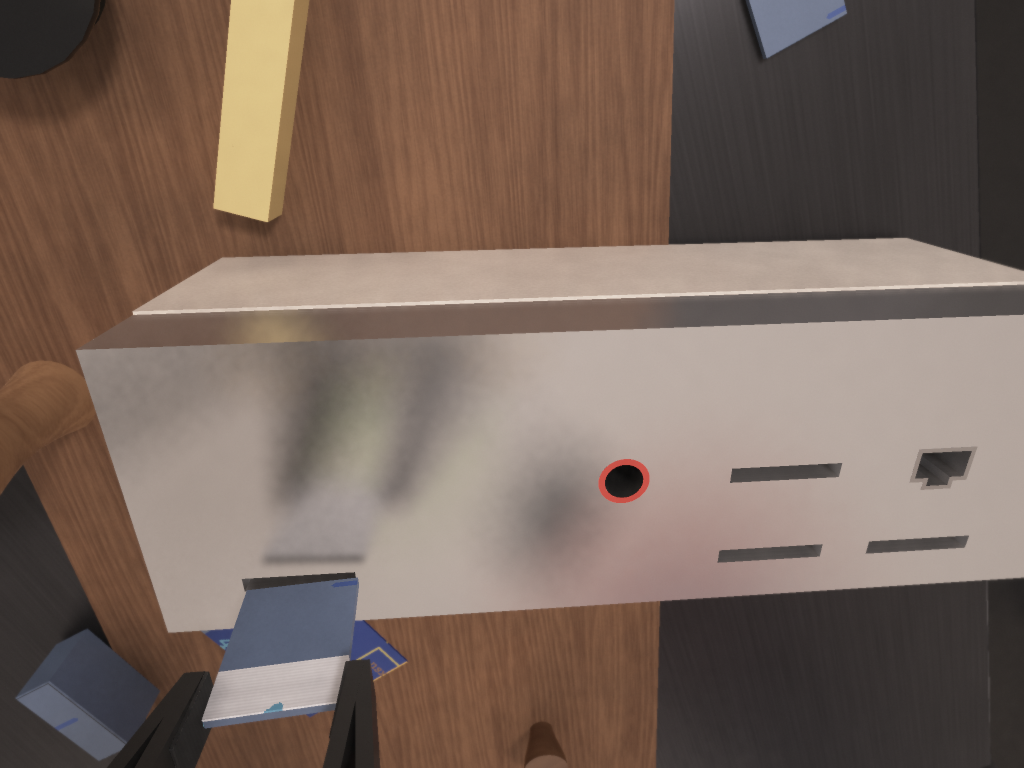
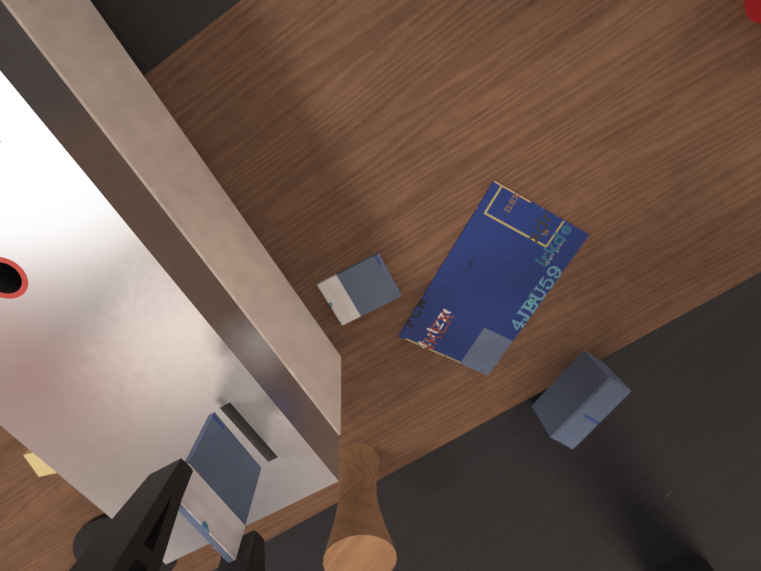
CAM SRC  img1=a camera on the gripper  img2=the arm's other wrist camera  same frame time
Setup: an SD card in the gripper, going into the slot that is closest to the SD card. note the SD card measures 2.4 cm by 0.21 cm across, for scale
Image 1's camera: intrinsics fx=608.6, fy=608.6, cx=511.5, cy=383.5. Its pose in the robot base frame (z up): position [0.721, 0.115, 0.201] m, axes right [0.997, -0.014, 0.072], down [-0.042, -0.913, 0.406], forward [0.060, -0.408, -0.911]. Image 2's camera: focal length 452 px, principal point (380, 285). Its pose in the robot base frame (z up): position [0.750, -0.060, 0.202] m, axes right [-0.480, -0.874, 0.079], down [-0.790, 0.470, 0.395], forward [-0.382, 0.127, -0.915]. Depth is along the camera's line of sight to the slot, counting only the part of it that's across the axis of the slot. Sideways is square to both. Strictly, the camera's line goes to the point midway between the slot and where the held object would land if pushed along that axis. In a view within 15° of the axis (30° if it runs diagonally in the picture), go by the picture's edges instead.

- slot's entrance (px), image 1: (299, 581)
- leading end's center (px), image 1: (303, 586)
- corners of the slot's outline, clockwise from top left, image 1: (241, 578), (355, 572), (357, 584), (244, 591)
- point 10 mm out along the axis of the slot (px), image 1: (288, 614)
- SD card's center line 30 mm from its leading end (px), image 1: (276, 705)
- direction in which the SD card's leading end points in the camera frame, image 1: [-0.14, -0.41, 0.90]
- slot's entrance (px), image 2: (249, 433)
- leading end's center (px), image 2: (235, 441)
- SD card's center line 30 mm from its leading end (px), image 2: (204, 523)
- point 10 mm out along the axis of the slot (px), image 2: (243, 456)
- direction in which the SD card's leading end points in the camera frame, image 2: [-0.05, -0.33, 0.94]
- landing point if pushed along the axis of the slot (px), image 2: (238, 431)
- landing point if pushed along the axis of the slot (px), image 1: (308, 573)
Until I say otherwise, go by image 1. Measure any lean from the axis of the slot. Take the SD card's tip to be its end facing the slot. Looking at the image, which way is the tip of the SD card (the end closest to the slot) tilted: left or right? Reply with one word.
left
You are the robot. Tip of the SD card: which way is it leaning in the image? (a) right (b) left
b
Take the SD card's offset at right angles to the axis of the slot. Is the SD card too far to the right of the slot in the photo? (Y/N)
Y
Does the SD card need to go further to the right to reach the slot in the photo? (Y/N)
N
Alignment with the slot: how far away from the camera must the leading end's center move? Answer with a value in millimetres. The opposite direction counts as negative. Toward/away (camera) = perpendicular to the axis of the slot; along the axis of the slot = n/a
3.1
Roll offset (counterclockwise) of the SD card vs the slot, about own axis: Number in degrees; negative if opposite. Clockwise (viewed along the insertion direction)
0
